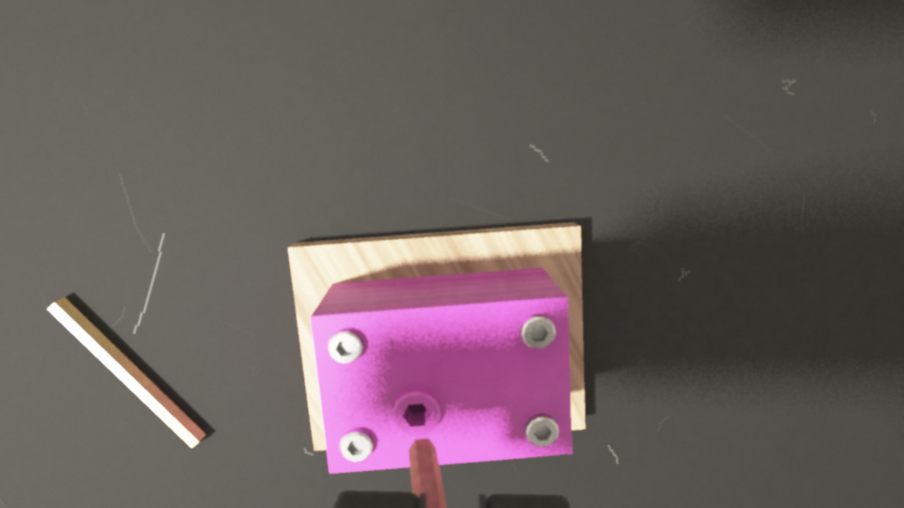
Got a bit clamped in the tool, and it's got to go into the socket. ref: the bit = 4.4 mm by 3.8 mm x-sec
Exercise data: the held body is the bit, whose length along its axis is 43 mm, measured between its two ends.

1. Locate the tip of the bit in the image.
(421, 447)
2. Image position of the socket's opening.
(416, 415)
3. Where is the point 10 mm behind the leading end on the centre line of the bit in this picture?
(428, 492)
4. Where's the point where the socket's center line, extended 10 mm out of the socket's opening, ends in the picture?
(415, 446)
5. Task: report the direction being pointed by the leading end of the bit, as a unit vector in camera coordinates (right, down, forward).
[-0.14, -0.31, 0.94]
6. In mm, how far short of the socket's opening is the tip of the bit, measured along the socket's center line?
9 mm
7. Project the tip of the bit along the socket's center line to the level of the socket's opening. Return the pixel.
(422, 418)
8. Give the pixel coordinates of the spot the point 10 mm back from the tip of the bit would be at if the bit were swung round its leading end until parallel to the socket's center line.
(420, 486)
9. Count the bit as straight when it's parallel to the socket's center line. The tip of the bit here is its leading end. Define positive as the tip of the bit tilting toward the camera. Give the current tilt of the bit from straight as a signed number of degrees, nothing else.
6
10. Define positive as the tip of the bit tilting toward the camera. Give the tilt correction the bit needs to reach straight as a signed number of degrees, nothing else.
-6
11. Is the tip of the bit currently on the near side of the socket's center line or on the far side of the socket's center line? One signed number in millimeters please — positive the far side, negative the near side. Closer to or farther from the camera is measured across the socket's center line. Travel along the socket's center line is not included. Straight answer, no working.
+1
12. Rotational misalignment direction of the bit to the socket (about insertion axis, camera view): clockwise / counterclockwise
clockwise
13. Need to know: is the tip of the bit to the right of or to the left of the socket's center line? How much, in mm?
1 mm right
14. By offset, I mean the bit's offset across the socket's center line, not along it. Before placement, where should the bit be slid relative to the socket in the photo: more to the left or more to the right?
It should be slid more to the left.
